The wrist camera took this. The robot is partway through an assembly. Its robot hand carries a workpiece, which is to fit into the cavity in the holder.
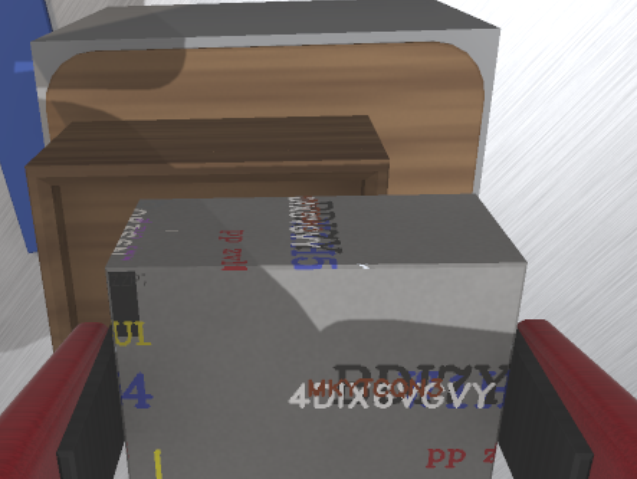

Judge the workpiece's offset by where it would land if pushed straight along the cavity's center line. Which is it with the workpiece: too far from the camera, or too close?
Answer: Too close to the camera, 10 mm.

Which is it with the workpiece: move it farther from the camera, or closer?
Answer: Move it farther from the camera, 10 mm.

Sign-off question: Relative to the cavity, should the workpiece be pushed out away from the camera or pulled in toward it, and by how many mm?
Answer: Out away from the camera, 10 mm

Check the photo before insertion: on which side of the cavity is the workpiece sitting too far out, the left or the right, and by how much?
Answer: The right, 16 mm
